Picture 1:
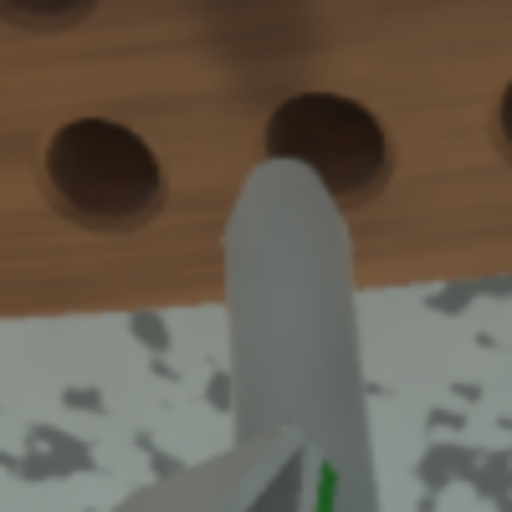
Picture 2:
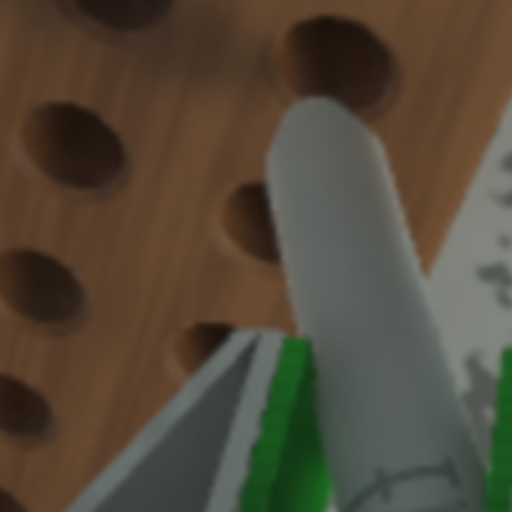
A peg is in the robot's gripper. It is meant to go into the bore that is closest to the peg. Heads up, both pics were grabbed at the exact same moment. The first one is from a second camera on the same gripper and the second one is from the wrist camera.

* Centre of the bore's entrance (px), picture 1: (322, 150)
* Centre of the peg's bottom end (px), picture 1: (282, 183)
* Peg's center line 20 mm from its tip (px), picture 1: (297, 385)
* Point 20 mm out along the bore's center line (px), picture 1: (285, 295)
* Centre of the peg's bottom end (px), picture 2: (315, 125)
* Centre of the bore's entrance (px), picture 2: (332, 72)
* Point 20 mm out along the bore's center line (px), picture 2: (286, 221)
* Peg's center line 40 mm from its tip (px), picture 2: (405, 468)
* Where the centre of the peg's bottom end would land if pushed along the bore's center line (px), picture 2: (324, 96)
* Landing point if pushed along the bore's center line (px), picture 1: (290, 155)
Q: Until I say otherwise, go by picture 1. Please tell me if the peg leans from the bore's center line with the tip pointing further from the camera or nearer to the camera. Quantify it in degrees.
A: Nearer, 11 deg
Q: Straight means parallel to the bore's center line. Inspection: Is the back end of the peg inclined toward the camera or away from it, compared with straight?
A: The back end is inclined 11° away from the camera.
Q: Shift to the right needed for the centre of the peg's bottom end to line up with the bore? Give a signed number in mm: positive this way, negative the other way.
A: 2.4
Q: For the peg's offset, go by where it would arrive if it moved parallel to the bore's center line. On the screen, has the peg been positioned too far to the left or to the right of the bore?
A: It has been positioned too far to the left.
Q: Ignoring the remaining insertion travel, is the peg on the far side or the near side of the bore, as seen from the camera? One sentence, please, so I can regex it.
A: It is on the far side.
